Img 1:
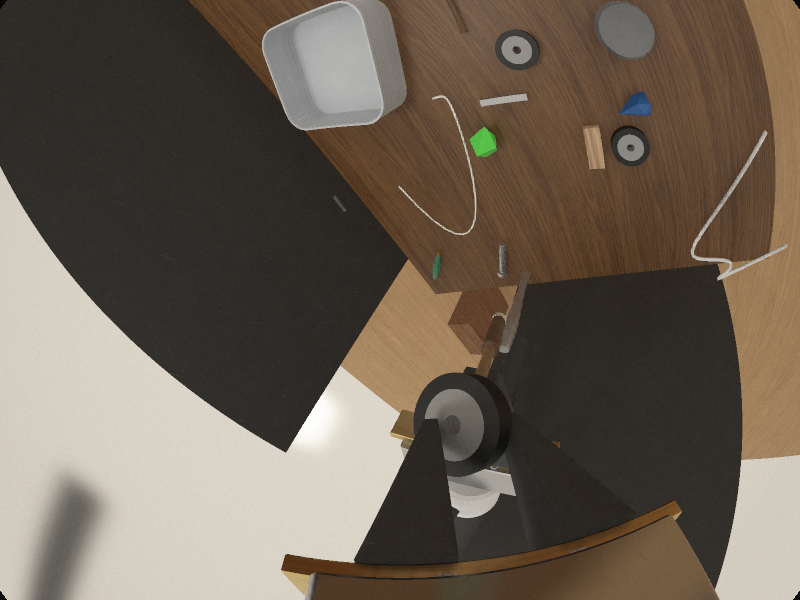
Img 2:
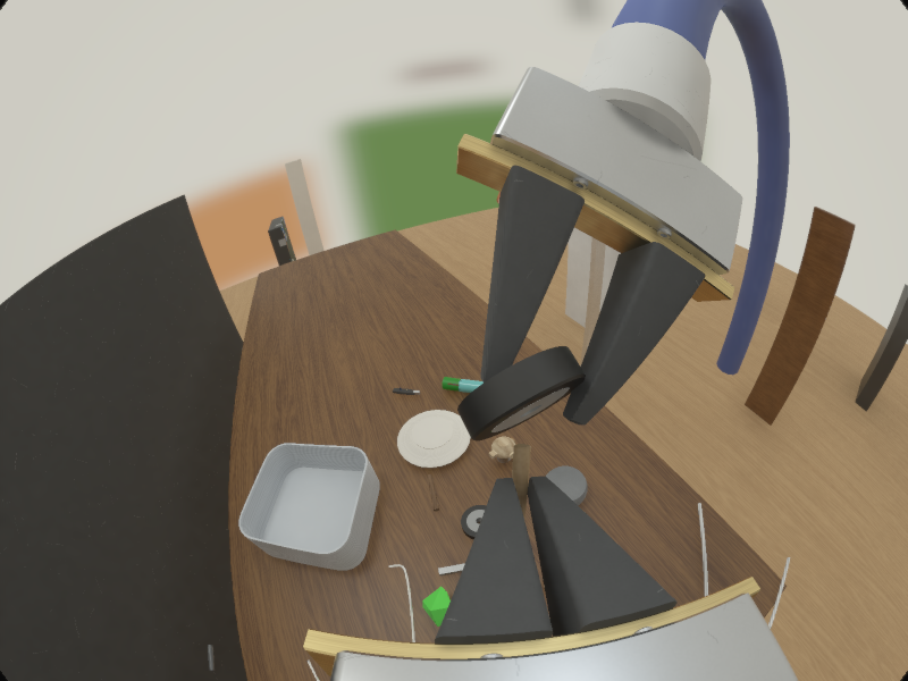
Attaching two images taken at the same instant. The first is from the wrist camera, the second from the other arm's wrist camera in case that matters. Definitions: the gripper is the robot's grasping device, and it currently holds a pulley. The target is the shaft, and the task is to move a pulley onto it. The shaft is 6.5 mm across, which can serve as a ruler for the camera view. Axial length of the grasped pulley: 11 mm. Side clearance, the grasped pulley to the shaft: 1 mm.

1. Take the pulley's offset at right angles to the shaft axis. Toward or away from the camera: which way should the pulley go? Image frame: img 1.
Toward the camera

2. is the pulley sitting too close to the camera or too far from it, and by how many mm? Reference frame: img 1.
too far from the camera, 11 mm

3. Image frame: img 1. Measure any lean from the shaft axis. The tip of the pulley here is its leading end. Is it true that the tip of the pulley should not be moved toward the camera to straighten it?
No

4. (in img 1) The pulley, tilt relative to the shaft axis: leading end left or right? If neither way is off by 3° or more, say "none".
right

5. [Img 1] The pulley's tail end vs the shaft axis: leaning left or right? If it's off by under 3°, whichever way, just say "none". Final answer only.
left
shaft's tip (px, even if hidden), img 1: [477, 386]
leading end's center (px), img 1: [467, 423]
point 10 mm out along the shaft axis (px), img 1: [473, 397]
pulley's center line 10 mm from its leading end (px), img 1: [454, 425]
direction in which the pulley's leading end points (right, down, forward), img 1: [0.73, 0.22, 0.65]
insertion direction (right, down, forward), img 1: [0.38, -0.19, 0.90]
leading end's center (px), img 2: [530, 411]
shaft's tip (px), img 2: [522, 445]
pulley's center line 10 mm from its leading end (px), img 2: [516, 386]
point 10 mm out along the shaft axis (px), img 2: [524, 419]
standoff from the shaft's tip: 14 mm
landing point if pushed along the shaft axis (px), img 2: [528, 452]
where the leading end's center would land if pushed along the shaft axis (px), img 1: [473, 406]

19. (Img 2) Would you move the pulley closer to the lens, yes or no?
No
